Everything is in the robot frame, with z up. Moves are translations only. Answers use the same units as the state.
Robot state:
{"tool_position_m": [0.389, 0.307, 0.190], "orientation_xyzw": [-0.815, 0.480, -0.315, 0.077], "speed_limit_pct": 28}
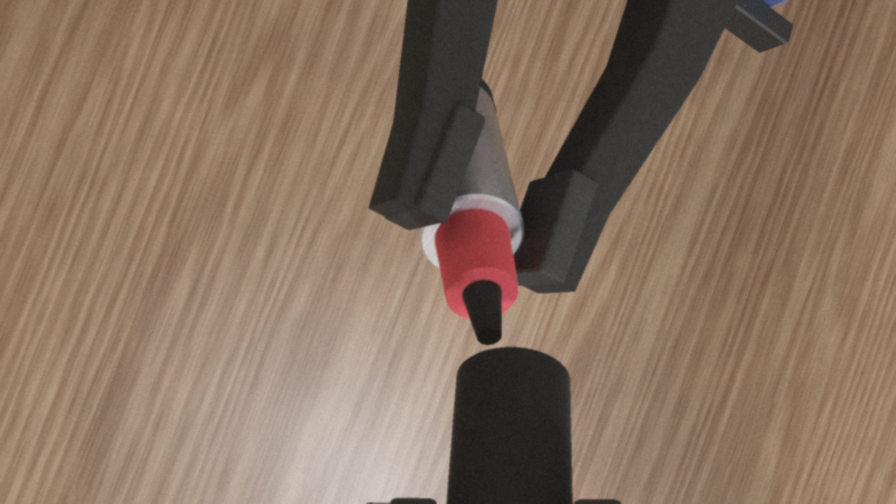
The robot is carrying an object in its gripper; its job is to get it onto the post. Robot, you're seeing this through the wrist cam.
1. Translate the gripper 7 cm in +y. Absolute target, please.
[0.389, 0.377, 0.190]
